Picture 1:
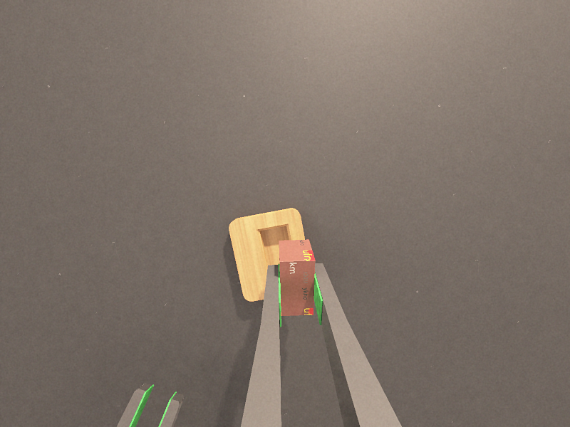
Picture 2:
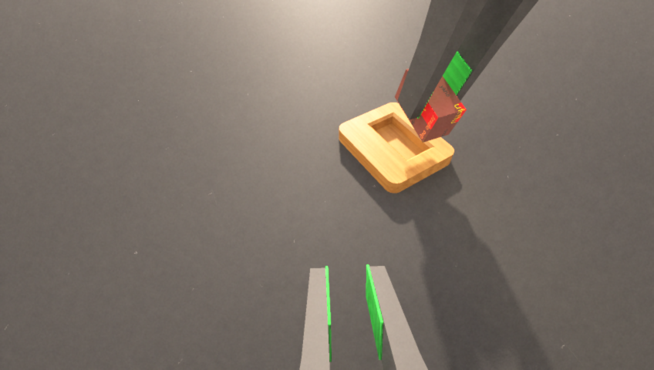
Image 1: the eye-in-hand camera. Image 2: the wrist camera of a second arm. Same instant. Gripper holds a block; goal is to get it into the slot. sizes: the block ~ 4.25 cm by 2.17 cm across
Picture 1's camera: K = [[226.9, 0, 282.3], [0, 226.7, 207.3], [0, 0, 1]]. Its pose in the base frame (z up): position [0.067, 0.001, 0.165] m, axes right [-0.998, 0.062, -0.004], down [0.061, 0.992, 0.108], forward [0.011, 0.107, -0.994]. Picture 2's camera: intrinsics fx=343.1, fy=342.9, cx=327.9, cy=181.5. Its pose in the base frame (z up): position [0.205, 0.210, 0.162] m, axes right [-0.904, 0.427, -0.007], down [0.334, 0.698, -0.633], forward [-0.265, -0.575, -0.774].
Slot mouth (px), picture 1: (277, 254)
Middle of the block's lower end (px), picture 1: (294, 265)
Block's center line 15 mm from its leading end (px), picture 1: (295, 277)
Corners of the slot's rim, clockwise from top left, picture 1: (259, 231), (286, 226), (295, 276), (269, 281)
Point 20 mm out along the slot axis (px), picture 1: (277, 262)
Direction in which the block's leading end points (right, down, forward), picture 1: [-0.03, -0.33, 0.94]
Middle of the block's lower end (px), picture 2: (420, 115)
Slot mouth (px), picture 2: (399, 135)
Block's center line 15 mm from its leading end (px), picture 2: (428, 101)
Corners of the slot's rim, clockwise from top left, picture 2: (370, 124), (393, 114), (430, 146), (407, 158)
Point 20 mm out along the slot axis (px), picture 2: (404, 114)
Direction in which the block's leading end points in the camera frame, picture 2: [-0.11, 0.46, 0.88]
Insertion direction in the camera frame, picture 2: [0.01, 0.63, 0.77]
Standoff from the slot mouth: 17.1 mm
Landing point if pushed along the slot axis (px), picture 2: (416, 133)
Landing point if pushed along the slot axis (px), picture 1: (293, 257)

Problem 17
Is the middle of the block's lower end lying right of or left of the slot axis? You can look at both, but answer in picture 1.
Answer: Right

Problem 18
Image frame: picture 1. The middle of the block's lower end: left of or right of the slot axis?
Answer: Right

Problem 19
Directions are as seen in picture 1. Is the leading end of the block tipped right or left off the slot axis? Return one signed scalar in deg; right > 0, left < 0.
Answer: -2

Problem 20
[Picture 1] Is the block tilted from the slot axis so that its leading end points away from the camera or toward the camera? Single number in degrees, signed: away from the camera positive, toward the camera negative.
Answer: -13

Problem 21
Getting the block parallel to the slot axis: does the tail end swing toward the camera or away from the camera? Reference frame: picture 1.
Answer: Toward

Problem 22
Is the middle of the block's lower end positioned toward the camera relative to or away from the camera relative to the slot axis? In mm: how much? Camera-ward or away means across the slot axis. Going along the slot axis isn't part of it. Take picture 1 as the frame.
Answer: 3.2 mm away

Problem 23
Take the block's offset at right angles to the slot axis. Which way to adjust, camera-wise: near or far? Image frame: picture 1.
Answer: Near.

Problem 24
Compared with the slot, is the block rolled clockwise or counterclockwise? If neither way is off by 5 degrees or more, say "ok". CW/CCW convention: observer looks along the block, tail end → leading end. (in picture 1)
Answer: Clockwise

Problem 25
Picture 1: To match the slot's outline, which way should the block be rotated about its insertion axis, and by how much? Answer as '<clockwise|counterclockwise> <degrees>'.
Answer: counterclockwise 9

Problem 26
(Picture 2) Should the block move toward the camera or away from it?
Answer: toward

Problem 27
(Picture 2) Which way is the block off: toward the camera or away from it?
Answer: Away from the camera, 5.6 mm.
